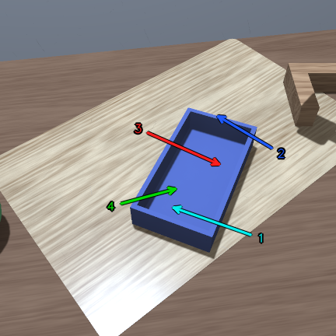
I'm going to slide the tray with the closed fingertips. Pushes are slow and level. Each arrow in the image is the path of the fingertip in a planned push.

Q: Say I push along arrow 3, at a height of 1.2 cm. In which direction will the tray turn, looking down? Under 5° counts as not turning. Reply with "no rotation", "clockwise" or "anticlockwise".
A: clockwise
